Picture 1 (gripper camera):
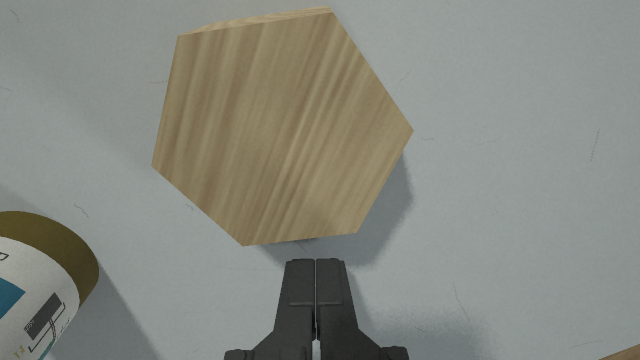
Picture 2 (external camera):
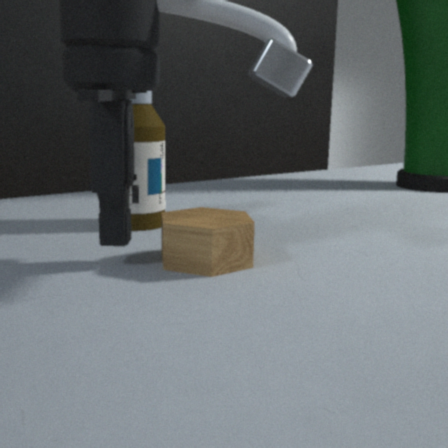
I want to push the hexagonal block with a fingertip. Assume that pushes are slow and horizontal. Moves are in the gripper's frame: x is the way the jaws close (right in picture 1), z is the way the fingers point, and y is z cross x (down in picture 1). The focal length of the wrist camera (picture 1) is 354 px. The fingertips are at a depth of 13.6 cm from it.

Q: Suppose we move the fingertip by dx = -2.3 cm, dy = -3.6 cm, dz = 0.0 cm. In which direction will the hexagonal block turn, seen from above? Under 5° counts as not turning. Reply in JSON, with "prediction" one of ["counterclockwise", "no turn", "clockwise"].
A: {"prediction": "clockwise"}

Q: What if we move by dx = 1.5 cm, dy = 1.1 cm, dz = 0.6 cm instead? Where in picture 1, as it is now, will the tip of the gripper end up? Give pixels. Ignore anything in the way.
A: [352, 286]

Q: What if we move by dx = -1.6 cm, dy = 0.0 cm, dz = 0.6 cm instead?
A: [273, 265]
